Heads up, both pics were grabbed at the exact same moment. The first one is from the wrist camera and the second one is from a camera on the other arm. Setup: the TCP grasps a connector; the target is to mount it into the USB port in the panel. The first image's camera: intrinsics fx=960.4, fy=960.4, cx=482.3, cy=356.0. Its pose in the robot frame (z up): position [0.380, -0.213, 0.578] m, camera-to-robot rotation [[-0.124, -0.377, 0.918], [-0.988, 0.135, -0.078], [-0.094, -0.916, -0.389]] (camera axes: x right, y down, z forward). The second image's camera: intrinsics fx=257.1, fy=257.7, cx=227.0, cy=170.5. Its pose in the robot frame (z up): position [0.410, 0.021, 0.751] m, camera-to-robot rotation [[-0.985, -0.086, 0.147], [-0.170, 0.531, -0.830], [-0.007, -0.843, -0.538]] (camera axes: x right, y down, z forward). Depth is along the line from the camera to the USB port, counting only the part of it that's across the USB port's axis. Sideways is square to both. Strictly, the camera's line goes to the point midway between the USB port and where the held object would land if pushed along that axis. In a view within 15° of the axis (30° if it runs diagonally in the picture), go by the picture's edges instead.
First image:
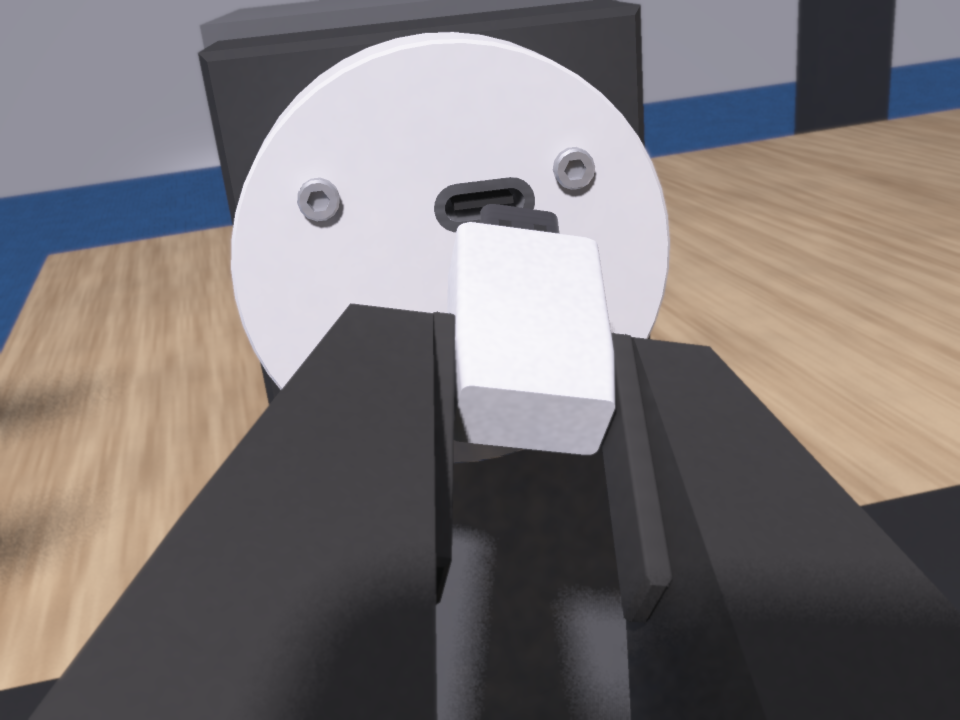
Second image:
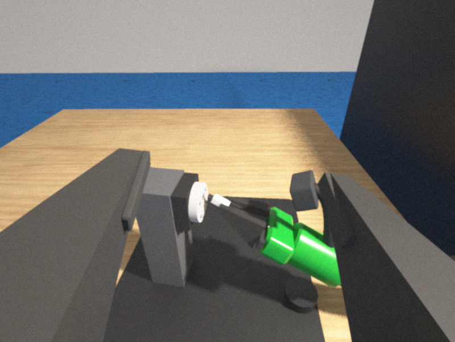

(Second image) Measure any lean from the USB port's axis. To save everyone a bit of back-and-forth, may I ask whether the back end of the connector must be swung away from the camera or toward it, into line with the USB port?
Toward
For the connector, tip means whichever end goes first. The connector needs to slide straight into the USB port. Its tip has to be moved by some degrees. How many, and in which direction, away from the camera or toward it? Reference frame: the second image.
8 degrees, away from the camera.
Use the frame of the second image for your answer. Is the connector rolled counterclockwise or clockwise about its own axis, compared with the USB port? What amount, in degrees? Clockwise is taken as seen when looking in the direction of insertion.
clockwise, 14°
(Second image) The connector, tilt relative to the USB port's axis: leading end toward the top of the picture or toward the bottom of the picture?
up
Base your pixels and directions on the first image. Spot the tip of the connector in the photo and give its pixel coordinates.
(519, 215)
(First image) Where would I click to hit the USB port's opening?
(484, 205)
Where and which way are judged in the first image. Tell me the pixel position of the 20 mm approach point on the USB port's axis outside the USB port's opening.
(512, 255)
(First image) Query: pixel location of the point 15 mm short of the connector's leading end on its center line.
(525, 312)
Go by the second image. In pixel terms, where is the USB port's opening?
(203, 195)
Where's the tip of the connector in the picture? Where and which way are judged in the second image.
(208, 195)
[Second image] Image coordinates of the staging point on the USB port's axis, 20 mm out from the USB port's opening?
(219, 197)
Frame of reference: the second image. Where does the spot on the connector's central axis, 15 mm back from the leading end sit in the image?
(218, 200)
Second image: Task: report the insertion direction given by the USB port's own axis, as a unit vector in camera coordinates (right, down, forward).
[-0.99, -0.09, 0.15]
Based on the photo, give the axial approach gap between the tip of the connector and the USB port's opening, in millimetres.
5.8 mm
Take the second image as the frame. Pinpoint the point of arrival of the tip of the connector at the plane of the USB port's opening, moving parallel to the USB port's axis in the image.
(203, 194)
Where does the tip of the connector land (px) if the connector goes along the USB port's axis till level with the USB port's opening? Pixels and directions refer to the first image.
(510, 203)
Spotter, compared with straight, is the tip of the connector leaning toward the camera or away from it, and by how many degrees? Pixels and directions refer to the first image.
Toward the camera, 17°
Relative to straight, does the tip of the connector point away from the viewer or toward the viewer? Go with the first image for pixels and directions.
toward
